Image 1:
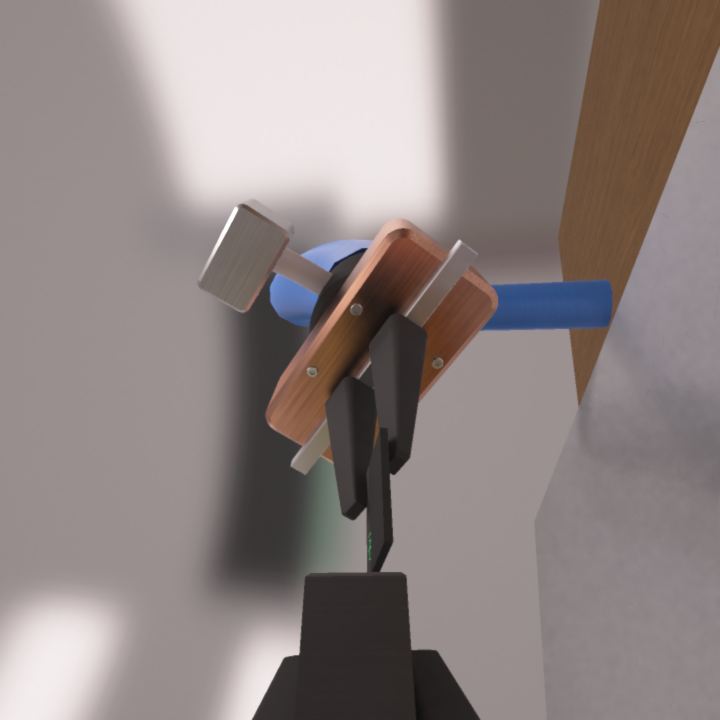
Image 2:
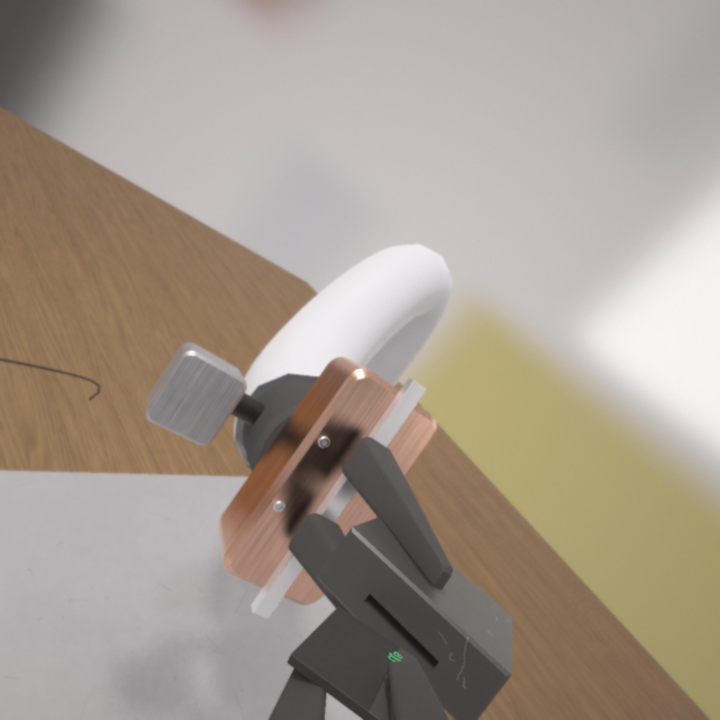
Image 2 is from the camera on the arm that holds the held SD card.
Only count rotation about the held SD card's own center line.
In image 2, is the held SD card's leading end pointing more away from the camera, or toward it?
Away
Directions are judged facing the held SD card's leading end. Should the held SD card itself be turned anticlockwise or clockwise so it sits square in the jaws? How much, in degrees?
27° clockwise
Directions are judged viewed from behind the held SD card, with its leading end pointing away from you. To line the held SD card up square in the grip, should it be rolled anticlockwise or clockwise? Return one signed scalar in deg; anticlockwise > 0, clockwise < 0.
27
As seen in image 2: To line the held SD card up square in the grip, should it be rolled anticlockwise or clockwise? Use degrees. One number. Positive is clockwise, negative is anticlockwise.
-27
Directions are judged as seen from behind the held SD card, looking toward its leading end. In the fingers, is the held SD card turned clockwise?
Yes
